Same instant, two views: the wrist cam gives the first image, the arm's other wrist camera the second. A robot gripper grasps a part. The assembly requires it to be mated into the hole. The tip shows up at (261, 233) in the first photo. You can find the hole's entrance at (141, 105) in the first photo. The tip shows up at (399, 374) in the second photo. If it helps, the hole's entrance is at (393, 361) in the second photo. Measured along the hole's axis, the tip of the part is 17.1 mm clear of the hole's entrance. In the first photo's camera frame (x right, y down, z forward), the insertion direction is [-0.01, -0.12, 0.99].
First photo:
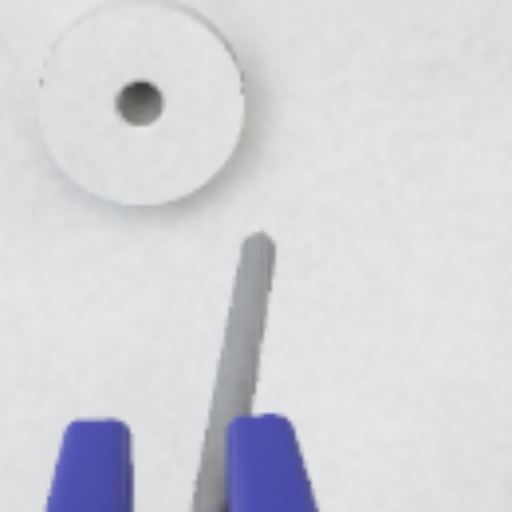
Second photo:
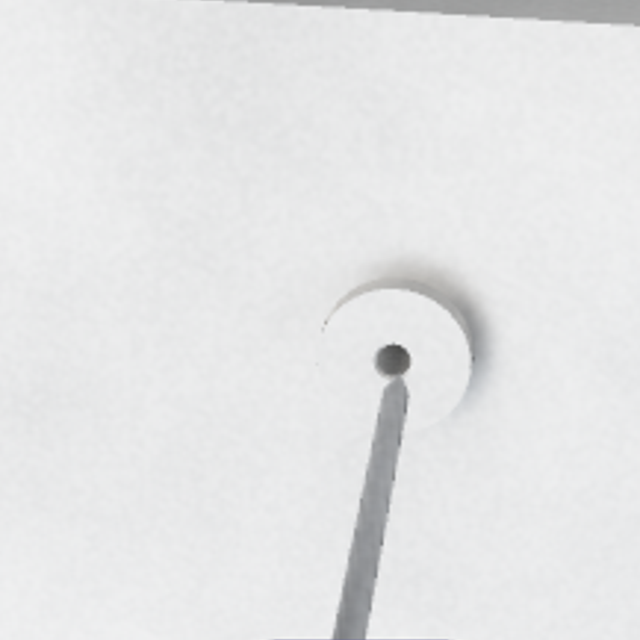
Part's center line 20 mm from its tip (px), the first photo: (236, 379)
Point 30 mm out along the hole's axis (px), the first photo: (138, 285)
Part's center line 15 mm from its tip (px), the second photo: (377, 491)
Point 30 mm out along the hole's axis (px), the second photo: (349, 545)
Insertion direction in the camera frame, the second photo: [0.11, -0.24, 0.96]
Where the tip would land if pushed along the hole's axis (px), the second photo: (420, 286)
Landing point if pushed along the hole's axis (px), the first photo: (250, 135)
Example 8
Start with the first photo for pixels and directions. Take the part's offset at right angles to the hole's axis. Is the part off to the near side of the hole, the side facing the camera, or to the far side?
far
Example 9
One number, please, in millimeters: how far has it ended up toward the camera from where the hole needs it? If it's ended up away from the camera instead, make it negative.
-2 mm
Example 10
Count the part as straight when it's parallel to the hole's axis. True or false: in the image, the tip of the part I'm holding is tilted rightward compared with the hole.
True
